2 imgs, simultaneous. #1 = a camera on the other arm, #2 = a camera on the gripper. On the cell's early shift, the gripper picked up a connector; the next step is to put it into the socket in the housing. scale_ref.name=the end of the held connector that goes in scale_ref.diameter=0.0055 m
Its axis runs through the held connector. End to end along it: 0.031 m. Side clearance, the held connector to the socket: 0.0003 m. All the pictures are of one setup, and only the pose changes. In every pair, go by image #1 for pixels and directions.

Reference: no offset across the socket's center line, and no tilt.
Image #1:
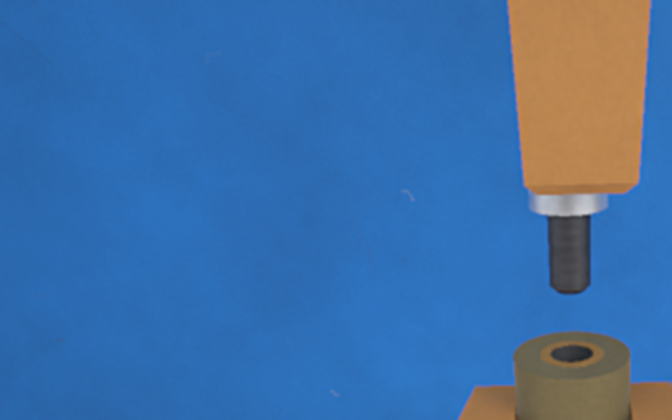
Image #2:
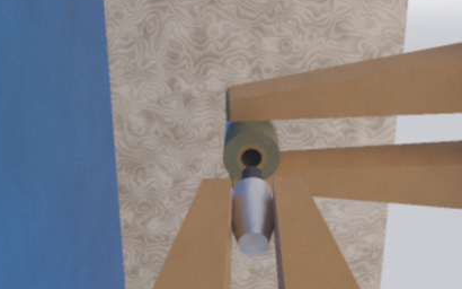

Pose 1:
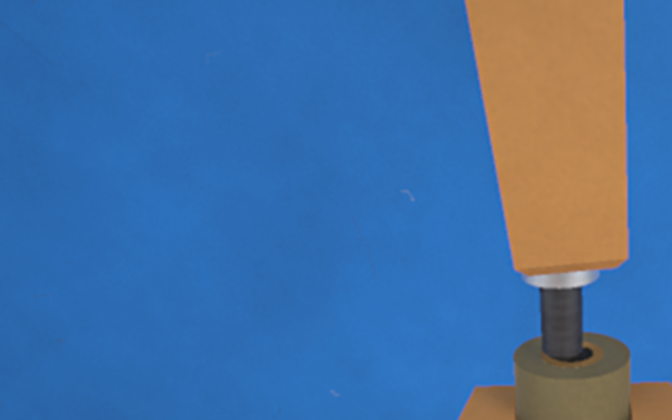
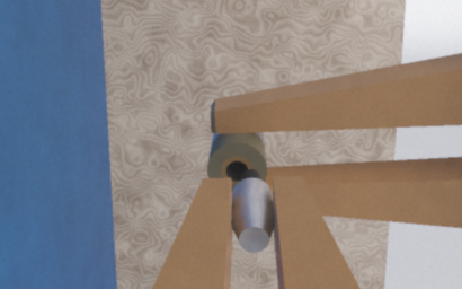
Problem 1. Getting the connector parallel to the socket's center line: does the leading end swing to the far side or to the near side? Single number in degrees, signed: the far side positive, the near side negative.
-1
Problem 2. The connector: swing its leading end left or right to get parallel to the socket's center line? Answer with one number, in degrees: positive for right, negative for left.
0
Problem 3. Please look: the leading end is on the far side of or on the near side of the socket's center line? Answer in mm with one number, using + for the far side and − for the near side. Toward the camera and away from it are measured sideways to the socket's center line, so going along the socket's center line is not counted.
-4
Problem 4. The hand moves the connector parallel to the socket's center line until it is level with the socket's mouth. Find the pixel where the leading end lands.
(563, 365)

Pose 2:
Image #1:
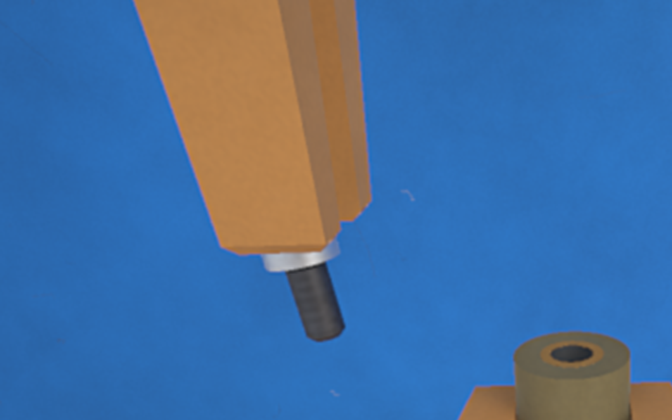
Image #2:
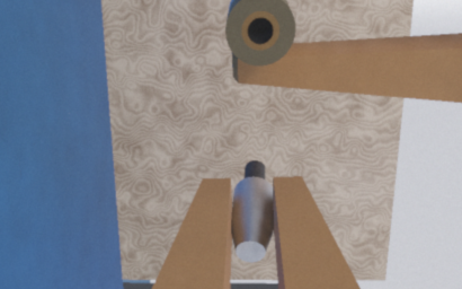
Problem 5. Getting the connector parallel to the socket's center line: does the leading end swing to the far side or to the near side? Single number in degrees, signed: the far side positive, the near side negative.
4
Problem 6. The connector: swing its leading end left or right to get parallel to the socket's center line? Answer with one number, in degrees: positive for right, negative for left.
-7
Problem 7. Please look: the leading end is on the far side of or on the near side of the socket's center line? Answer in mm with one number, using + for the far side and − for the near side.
8
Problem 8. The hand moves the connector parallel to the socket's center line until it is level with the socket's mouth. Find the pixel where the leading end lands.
(331, 354)
